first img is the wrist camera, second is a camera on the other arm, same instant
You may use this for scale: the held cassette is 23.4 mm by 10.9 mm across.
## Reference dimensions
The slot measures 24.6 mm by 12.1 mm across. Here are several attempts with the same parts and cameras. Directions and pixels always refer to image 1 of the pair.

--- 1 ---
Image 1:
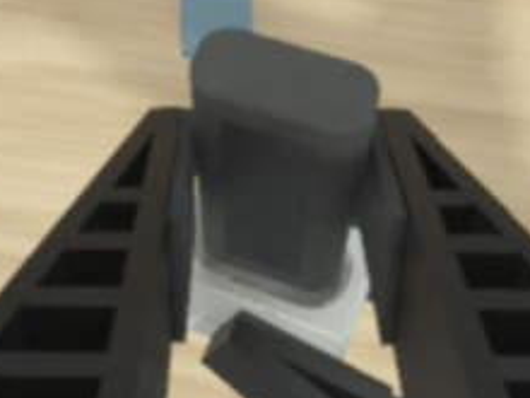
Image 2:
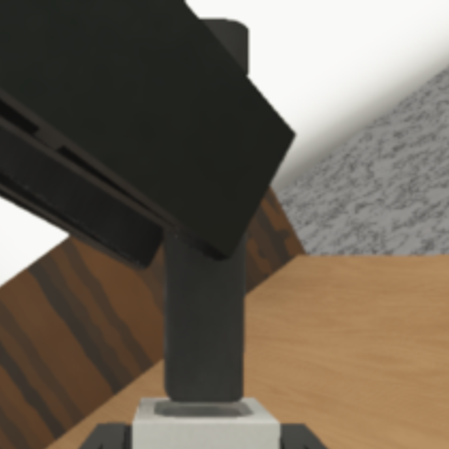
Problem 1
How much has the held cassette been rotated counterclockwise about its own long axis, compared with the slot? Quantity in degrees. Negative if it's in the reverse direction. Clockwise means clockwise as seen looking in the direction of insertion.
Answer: 2
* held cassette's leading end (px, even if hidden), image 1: (272, 249)
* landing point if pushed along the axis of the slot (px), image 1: (272, 253)
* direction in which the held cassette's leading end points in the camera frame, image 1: [0.00, 0.50, 0.87]

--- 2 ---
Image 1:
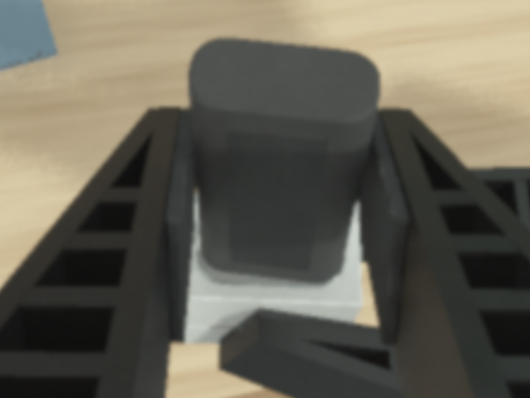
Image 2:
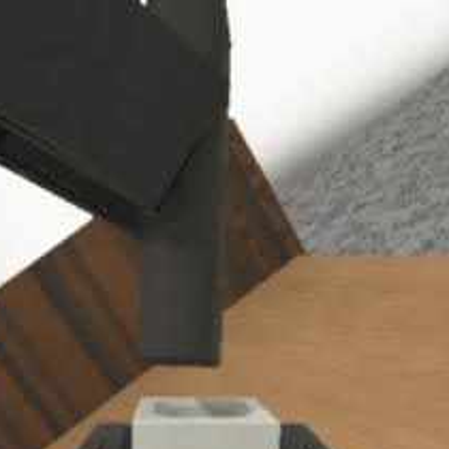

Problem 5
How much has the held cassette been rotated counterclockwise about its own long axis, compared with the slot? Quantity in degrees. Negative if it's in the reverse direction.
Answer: -7
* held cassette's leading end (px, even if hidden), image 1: (272, 249)
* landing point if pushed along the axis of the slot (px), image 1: (267, 264)
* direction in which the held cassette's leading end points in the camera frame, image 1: [0.00, 0.50, 0.87]

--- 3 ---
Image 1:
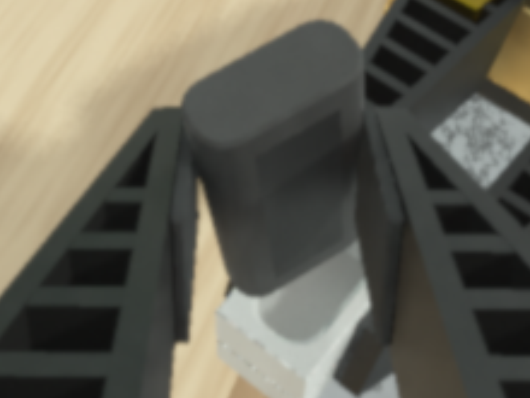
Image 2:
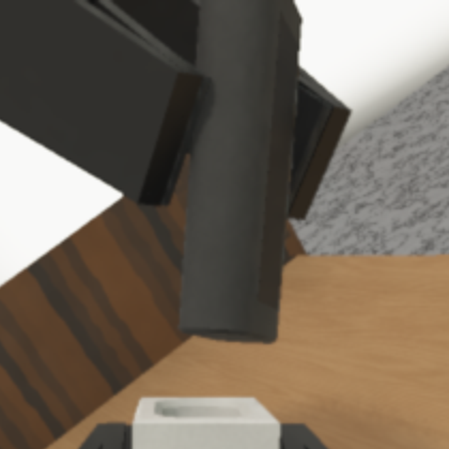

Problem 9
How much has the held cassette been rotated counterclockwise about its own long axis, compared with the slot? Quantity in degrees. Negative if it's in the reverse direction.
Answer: -20
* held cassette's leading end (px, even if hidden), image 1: (292, 246)
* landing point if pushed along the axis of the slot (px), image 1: (289, 272)
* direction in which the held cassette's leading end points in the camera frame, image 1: [0.10, 0.48, 0.87]
